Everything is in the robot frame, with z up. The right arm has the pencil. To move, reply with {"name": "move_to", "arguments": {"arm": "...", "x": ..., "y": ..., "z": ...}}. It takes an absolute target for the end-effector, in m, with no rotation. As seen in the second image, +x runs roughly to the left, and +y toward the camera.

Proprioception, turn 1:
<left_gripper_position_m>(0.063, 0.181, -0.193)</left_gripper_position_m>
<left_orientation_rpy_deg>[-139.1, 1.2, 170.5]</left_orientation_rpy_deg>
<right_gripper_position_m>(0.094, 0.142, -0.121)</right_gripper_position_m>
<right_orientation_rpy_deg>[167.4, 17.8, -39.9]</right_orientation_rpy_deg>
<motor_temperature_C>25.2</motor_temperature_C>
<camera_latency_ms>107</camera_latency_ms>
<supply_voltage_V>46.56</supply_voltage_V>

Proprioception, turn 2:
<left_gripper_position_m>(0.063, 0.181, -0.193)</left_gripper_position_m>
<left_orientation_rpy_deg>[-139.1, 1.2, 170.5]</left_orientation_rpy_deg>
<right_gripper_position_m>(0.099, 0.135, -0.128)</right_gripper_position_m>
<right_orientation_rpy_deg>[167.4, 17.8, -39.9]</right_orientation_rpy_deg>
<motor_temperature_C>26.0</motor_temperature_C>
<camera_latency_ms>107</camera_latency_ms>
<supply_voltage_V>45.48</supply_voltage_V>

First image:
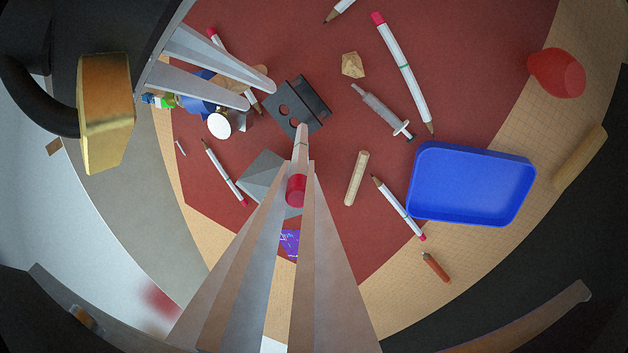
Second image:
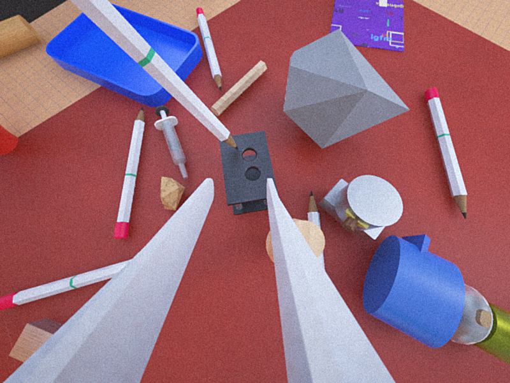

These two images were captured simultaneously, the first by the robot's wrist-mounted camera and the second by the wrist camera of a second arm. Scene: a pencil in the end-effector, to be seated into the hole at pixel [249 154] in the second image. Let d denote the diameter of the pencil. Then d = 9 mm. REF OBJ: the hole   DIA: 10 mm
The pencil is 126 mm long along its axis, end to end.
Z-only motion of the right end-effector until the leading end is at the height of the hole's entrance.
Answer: {"name": "move_to", "arguments": {"arm": "right", "x": 0.099, "y": 0.135, "z": -0.128}}
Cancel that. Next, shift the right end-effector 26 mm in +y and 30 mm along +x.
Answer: {"name": "move_to", "arguments": {"arm": "right", "x": 0.129, "y": 0.161, "z": -0.128}}
